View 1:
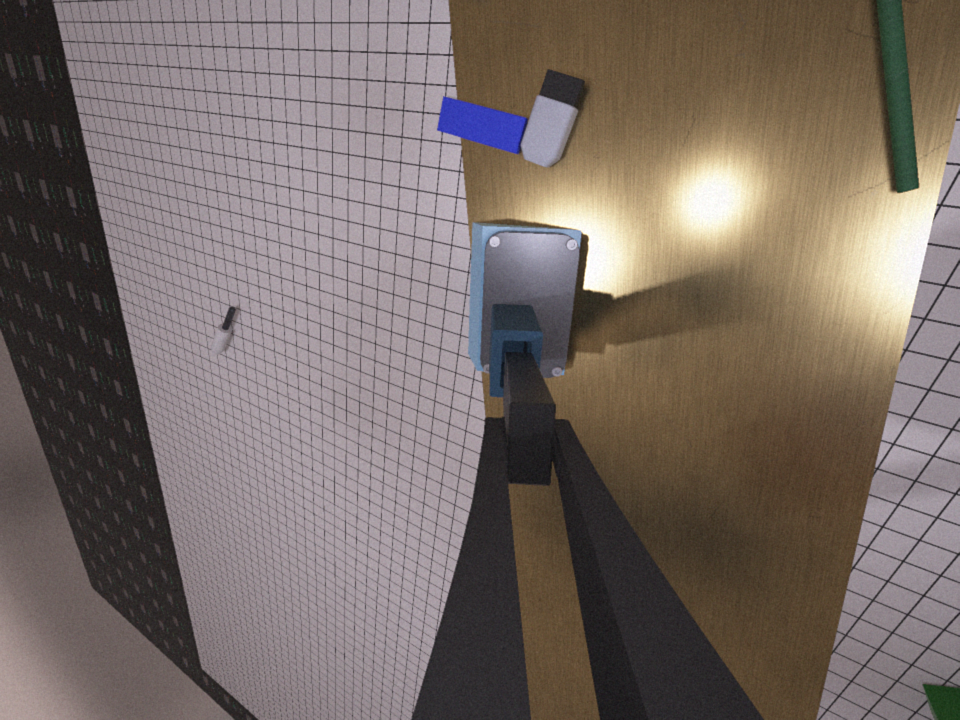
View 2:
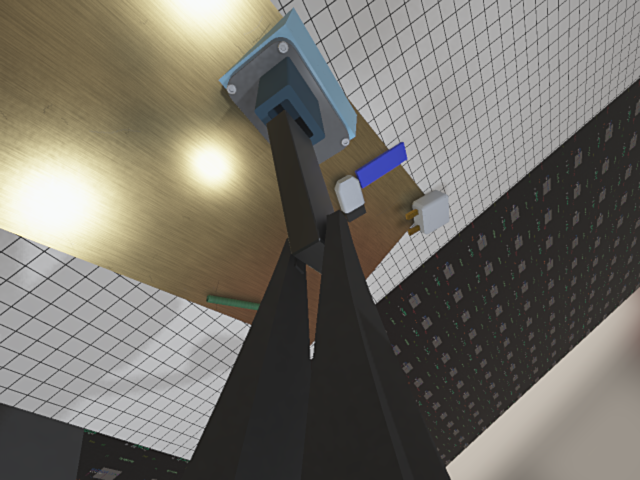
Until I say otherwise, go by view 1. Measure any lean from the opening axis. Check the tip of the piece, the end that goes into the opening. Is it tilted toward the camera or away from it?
Away from it
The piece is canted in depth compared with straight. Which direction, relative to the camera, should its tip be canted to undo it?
Toward the camera
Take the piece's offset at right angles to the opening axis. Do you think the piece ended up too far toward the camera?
No
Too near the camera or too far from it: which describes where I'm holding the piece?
Too far from it.
